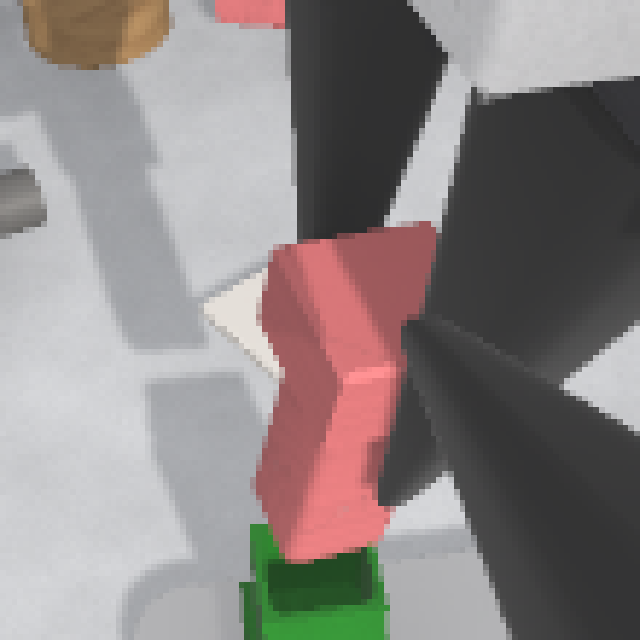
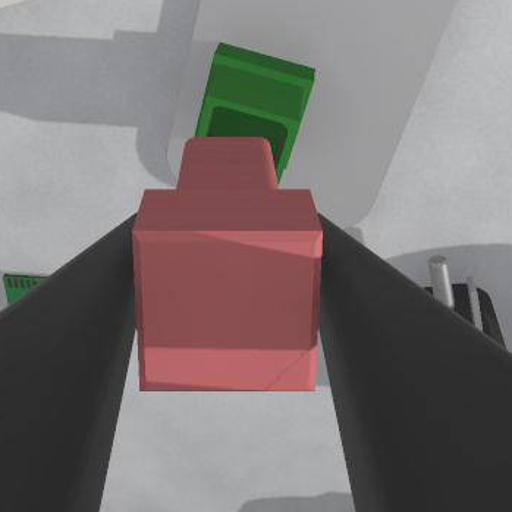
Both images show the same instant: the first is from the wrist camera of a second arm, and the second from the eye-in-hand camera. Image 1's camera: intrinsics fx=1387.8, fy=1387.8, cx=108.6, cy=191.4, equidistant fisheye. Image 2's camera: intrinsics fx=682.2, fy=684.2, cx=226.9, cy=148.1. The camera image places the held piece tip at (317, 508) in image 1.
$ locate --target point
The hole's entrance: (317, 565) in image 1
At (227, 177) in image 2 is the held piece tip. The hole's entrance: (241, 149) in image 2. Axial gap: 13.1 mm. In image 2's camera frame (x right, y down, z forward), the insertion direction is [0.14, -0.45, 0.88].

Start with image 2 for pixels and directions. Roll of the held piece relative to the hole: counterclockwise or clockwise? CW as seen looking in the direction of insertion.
Counterclockwise

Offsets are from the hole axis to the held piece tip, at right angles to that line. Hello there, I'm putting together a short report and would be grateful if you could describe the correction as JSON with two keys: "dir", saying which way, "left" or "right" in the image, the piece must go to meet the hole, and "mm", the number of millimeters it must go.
{"dir": "right", "mm": 1}

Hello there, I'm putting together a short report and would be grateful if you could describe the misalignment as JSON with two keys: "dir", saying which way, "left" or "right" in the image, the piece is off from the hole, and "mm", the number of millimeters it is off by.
{"dir": "left", "mm": 1}

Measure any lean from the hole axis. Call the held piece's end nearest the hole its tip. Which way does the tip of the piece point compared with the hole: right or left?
Left

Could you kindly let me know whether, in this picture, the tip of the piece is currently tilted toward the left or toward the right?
The tip is tilted toward the left.

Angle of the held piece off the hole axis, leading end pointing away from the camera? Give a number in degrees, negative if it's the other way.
+10

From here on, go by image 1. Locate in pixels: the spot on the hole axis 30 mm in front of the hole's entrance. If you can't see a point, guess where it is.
(318, 441)

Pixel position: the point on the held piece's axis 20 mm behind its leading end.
(345, 430)

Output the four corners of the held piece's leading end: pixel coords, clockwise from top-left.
(248, 477), (346, 454), (387, 540), (286, 566)

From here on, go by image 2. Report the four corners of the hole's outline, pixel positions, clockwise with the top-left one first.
(212, 103), (290, 125), (269, 193), (194, 172)

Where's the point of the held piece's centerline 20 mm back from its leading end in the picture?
(227, 221)

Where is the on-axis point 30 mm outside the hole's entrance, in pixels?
(219, 228)

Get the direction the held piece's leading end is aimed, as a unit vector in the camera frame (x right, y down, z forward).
[0.00, -0.32, 0.95]

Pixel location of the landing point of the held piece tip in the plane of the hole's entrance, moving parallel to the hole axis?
(236, 147)

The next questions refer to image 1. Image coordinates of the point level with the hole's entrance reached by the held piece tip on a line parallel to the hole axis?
(317, 559)
